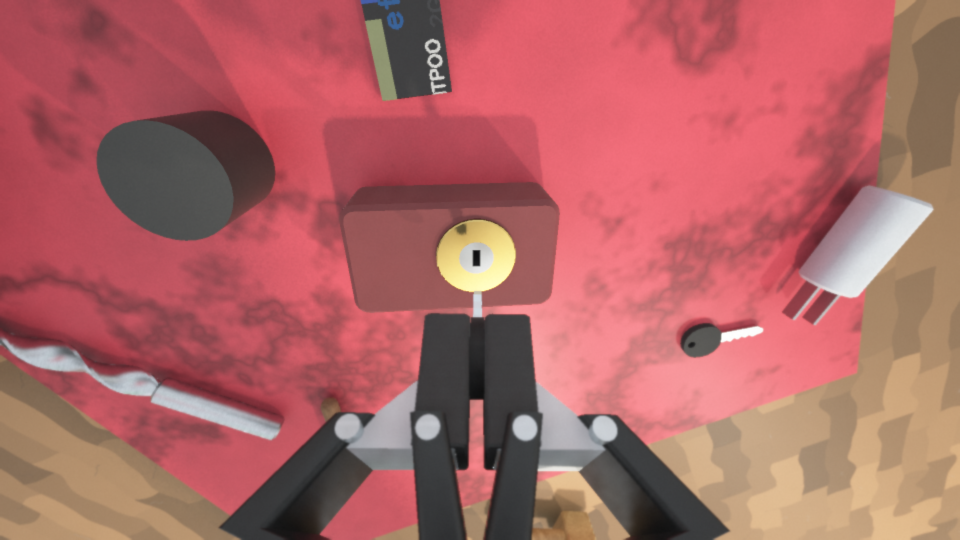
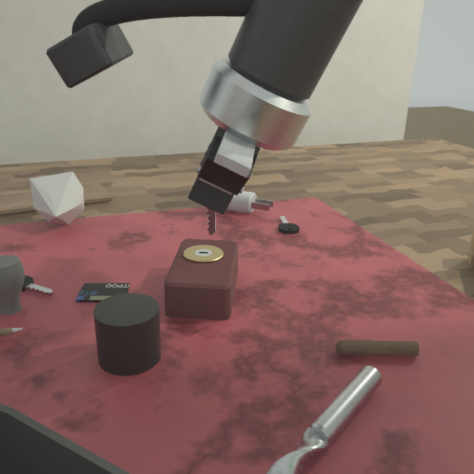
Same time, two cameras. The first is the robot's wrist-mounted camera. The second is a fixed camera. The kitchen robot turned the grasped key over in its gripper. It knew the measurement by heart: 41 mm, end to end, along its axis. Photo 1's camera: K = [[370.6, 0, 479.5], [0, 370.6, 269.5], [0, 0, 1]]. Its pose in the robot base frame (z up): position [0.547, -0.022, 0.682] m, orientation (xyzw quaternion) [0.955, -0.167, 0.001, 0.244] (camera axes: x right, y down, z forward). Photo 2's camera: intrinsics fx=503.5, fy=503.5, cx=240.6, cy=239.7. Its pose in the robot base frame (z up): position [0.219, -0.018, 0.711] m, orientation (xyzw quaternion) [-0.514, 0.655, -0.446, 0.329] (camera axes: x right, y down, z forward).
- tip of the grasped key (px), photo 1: (477, 292)
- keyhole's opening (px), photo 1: (476, 258)
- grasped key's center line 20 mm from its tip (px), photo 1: (477, 330)
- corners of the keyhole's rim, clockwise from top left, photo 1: (472, 250), (480, 249), (480, 266), (472, 266)
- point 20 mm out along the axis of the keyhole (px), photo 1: (481, 286)
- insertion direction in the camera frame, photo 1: [-0.08, -0.47, 0.88]
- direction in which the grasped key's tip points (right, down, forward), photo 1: [0.00, -0.47, 0.88]
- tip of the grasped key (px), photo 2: (211, 234)
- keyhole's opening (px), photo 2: (203, 252)
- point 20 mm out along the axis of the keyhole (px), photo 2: (203, 226)
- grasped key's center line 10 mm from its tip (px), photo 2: (210, 221)
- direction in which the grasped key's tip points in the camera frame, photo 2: [-0.02, 0.89, 0.46]
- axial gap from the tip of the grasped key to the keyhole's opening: 15 mm
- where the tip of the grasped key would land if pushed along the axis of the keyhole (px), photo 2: (211, 253)
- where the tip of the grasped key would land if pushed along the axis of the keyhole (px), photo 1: (474, 271)
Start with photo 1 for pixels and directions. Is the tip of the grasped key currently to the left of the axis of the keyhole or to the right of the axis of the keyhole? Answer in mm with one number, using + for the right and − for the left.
-1
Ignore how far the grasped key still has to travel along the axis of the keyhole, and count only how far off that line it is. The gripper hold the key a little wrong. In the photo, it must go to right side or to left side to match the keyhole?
Right side
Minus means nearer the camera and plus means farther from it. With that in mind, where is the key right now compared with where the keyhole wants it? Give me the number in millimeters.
+5 mm
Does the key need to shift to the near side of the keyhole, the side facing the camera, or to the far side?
near
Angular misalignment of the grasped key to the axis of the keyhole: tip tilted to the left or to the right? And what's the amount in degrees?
4.7° right
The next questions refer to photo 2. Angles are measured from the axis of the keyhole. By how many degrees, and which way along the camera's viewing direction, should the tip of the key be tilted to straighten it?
4.7° toward the camera
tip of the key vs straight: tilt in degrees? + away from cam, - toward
+4.7°
